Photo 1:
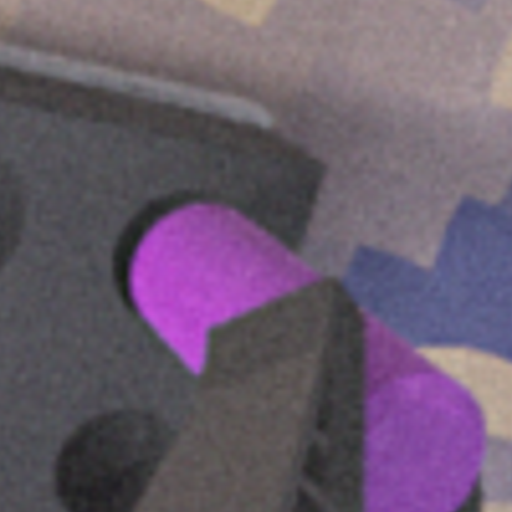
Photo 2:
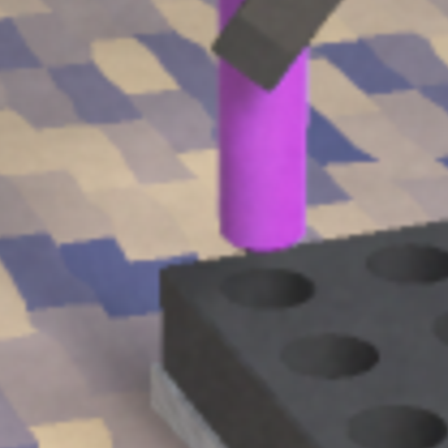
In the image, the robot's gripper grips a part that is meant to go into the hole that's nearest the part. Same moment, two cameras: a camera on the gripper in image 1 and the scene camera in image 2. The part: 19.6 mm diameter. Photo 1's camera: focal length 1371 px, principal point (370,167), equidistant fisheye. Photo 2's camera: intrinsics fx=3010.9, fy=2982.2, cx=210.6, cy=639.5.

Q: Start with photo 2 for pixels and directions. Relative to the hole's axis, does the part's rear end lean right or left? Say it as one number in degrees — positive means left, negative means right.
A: 0
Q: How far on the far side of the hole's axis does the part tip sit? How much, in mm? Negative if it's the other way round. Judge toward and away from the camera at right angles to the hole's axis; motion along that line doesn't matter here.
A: -6
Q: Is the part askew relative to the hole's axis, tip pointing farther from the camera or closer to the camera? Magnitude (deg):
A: 1 degree farther
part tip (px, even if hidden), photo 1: (194,266)
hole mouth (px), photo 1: (179,258)
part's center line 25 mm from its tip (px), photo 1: (266,332)
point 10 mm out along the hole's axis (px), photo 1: (204,281)
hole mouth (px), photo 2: (268,288)
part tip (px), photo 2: (262,237)
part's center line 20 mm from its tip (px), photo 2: (262,156)
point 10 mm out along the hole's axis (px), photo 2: (268,249)
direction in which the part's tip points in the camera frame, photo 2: [0.01, 0.83, 0.56]
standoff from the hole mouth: 16 mm
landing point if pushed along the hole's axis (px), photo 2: (261,300)
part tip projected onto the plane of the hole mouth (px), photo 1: (156,230)
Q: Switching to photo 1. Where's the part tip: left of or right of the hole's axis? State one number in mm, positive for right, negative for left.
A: -3
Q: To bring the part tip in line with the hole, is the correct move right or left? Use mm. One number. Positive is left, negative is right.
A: -3
